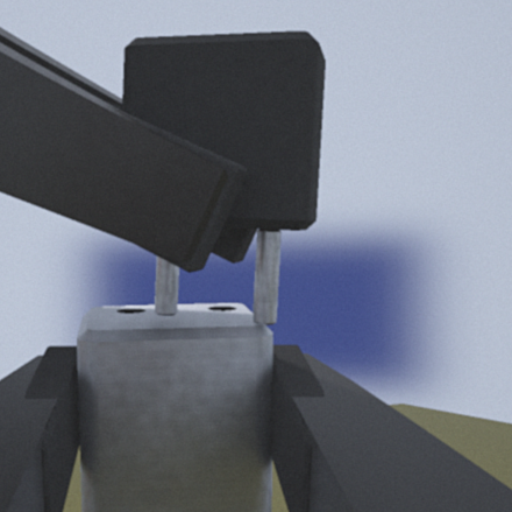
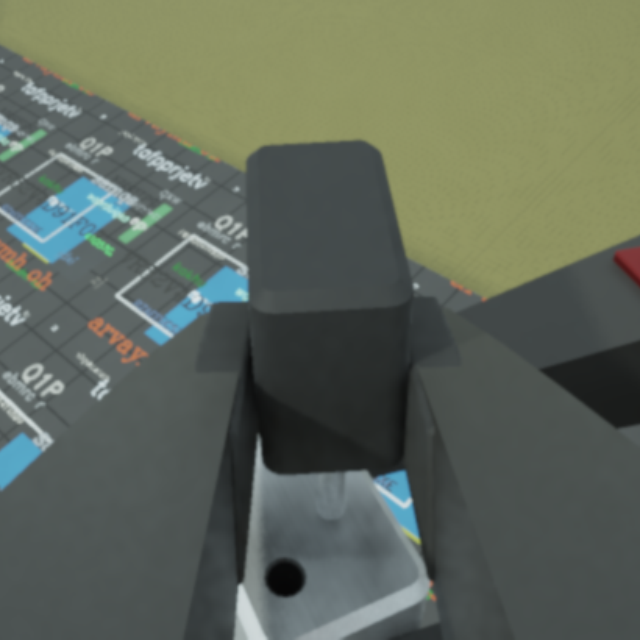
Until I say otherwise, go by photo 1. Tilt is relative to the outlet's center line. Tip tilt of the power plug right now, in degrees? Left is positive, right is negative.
+3°
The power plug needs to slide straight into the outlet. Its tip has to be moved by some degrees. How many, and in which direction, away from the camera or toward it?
2 degrees, away from the camera.
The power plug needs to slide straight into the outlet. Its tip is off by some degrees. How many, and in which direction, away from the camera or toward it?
2 degrees, toward the camera.
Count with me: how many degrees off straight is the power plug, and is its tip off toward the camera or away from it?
2 degrees, toward the camera.
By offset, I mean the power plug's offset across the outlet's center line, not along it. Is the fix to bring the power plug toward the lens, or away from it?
Away from the lens, 13 mm.
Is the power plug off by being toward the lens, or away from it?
Toward the lens, 13 mm.
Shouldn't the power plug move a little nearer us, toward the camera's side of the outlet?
No
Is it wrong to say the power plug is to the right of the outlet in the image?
No
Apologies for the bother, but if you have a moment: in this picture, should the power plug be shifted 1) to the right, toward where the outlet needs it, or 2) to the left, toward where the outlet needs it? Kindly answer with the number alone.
2
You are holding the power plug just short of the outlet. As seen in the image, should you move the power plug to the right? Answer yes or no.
No
